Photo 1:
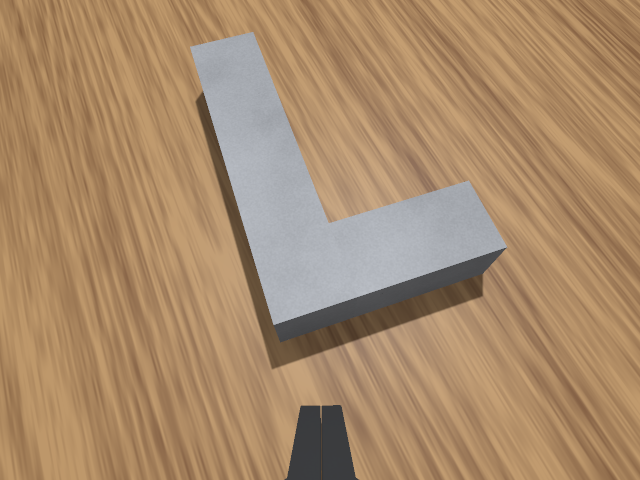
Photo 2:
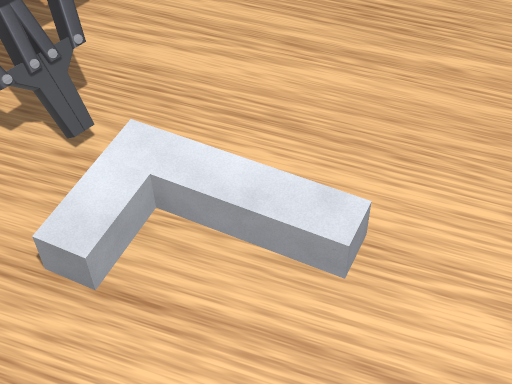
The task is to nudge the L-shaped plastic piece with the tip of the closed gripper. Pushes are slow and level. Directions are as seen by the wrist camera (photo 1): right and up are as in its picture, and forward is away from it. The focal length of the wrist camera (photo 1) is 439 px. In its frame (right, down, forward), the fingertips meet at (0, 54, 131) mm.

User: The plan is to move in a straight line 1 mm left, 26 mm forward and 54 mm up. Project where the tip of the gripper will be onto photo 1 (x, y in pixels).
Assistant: (318, 240)

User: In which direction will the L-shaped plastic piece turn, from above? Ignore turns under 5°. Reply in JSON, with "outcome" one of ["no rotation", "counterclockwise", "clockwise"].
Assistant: {"outcome": "no rotation"}
